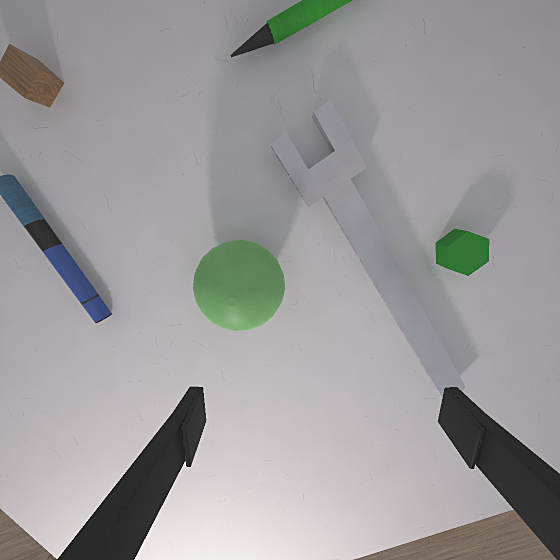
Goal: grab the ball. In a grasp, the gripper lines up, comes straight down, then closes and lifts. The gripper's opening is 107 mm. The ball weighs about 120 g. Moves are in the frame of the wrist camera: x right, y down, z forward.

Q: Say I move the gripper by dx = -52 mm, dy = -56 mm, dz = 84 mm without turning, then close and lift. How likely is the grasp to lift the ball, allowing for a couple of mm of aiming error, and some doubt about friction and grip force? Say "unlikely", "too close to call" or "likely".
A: too close to call

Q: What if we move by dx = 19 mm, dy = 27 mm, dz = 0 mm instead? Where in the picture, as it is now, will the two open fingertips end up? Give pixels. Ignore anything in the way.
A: (246, 462) and (482, 464)

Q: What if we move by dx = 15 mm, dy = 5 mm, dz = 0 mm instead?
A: (237, 414) and (472, 415)

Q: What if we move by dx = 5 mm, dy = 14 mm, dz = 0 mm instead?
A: (216, 434) and (451, 435)

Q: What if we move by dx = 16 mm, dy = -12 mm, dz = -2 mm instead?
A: (239, 379) and (479, 379)

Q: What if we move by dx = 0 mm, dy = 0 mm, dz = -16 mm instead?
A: (194, 421) and (463, 422)

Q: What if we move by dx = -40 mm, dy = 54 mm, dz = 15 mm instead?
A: (134, 496) and (344, 497)

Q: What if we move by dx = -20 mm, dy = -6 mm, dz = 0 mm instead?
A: (161, 391) and (396, 392)

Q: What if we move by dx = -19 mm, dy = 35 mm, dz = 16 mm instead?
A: (177, 457) and (385, 458)
